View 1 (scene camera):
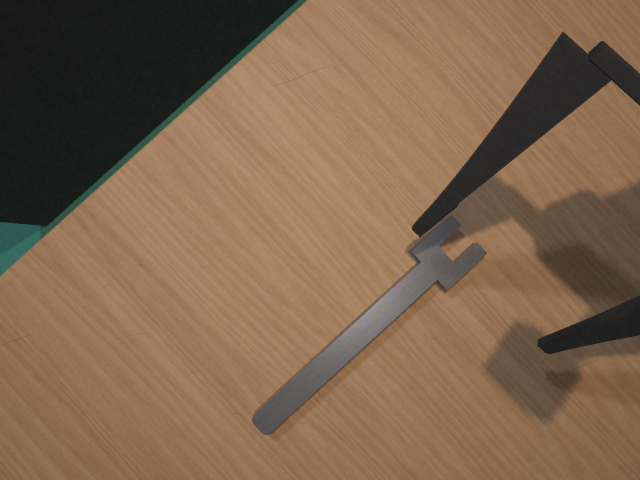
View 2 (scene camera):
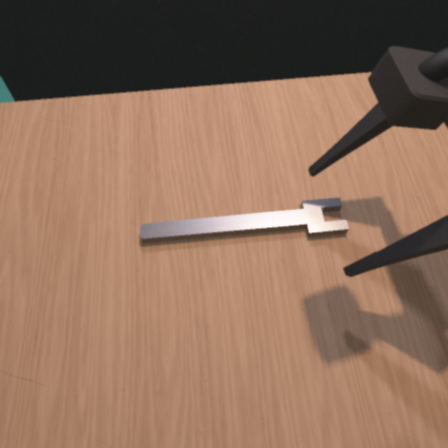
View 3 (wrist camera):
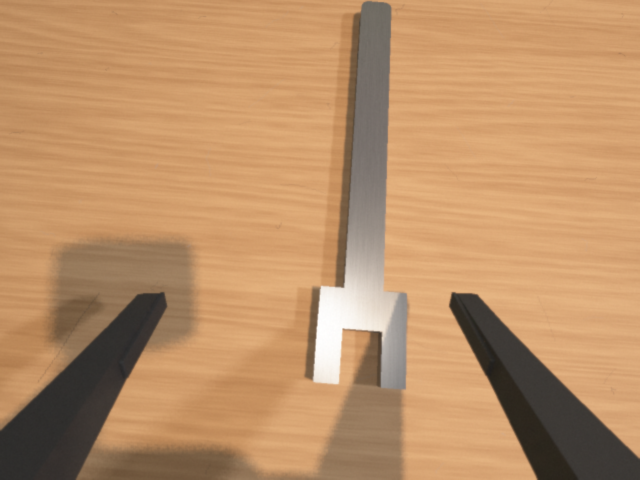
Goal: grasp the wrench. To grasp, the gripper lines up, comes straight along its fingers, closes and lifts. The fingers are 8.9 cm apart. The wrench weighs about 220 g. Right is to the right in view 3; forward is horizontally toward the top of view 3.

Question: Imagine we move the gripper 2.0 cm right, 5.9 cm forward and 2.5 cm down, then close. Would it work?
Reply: Yes.

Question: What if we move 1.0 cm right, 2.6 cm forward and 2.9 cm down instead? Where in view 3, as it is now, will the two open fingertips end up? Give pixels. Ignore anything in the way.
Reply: (223, 244) and (441, 245)

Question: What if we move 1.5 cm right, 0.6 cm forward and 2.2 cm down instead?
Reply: (229, 292) and (466, 292)

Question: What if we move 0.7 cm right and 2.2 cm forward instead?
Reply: (194, 233) and (462, 234)

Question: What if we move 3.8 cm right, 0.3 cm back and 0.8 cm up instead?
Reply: (287, 304) and (586, 304)
